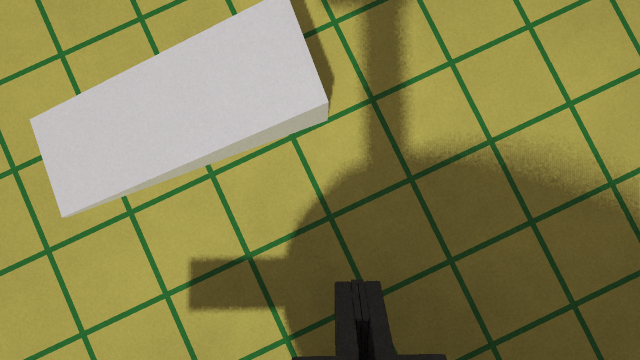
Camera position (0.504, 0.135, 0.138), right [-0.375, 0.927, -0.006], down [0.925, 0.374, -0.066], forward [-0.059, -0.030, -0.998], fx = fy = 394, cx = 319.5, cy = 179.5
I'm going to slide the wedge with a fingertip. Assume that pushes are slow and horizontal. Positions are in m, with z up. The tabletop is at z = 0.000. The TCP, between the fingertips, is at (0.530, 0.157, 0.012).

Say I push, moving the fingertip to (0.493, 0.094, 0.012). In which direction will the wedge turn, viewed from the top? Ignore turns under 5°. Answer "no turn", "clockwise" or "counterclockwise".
no turn
